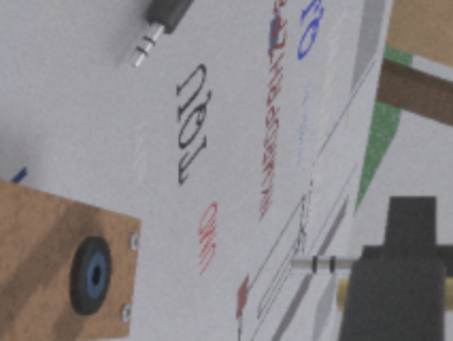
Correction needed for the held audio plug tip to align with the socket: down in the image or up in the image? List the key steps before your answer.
Leading end at [291, 264], socket at [96, 275]
Gap along the axis ≈ 40.3 mm
Pushed straight in, it lands at [88, 263]
Its miss has a component of 11.6 px up in the image
Scale that way ≈ 5.19 px/mm
Offset = 11.6 / 5.19 = 2.2 mm
Answer: Down
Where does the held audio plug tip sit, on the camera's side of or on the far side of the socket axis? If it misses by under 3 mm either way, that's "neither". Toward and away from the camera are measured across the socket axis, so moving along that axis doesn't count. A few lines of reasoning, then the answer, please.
Leading end at [291, 264], socket at [96, 275]
Gap along the axis ≈ 40.3 mm
Pushed straight in, it lands at [88, 263]
Its miss has a component of 8.5 px towards the camera
Scale that way ≈ 2.09 px/mm
Offset = 8.5 / 2.09 = 4.1 mm
Answer: Camera's side
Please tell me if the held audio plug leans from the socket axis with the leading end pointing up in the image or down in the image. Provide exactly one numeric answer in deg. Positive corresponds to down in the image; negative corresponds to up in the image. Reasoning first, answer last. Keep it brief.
Leading end at [291, 264]
30 mm back along its center line: [442, 264]
If it were straight, that would be at [442, 265]
The difference has a component of 1.3 px up in the image
At about 5.19 px/mm, that's 1.3 / 5.19 = 0.3 mm
Its tail end leans asin(0.3 / 30) = 1° that way, so its leading end points down in the image
Answer: +1
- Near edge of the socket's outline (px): [91, 275]
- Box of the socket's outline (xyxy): [91, 264, 100, 286]
